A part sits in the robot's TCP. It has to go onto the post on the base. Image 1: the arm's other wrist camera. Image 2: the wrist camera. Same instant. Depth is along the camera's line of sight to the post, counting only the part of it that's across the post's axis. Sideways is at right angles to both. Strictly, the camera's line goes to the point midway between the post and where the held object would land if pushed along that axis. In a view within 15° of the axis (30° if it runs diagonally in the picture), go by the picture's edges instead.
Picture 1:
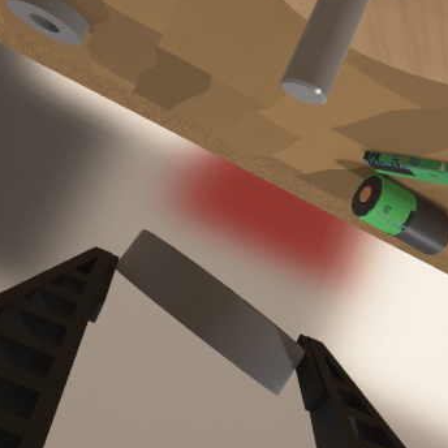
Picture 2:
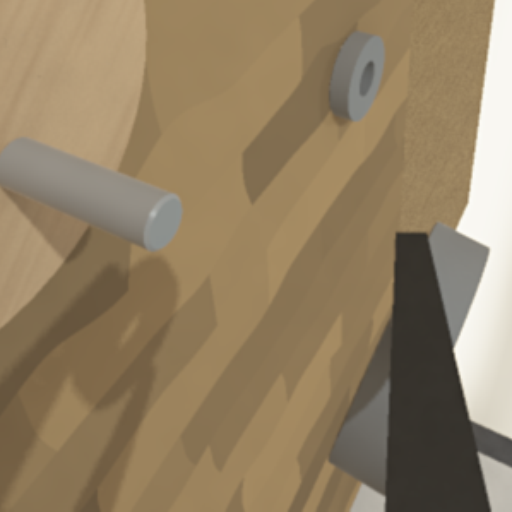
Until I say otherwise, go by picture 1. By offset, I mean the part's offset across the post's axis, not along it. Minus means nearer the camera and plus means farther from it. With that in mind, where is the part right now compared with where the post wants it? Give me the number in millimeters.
-3.7 mm
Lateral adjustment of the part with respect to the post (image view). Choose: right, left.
Left
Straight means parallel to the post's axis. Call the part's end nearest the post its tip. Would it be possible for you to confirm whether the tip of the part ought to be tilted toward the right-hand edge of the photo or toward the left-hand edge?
It ought to be tilted toward the left-hand edge.
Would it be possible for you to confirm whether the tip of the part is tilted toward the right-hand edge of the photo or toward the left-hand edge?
It is tilted toward the right-hand edge.
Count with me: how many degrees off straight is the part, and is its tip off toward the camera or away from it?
3 degrees, away from the camera.
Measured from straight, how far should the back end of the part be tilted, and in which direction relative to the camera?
3°, away from the camera
